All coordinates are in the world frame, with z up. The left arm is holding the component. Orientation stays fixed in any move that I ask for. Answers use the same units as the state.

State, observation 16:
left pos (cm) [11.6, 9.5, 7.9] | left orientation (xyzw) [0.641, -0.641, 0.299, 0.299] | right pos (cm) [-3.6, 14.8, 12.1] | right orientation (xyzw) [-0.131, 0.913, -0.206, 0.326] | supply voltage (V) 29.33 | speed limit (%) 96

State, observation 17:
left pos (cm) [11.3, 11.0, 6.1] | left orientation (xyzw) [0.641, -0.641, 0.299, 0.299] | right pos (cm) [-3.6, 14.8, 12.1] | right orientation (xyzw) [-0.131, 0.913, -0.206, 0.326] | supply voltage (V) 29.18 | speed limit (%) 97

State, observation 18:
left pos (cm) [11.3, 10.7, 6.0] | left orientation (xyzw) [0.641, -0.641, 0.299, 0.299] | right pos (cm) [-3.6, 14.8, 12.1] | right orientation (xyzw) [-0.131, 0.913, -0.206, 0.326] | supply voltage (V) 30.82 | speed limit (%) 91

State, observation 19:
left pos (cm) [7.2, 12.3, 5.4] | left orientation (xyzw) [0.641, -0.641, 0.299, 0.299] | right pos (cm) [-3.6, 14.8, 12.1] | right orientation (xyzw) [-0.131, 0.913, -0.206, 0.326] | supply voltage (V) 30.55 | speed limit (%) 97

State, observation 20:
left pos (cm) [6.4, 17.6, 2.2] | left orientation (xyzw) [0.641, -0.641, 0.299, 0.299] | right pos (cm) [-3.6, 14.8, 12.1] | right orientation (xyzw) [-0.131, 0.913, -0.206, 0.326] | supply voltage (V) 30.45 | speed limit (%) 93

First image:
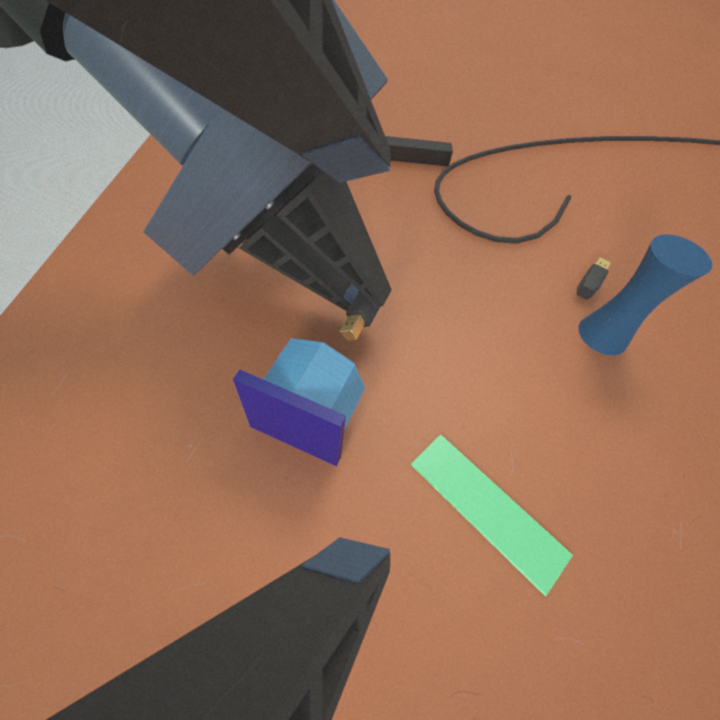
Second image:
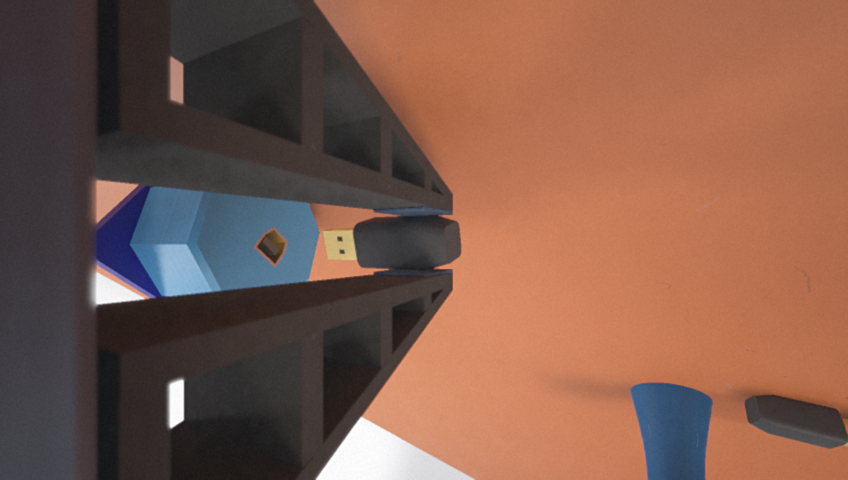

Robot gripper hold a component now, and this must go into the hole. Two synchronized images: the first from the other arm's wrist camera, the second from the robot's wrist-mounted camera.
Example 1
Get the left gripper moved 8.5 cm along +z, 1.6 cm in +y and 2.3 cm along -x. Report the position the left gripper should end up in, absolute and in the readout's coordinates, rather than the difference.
[4.1, 19.2, 10.7]

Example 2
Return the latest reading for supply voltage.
30.45 V
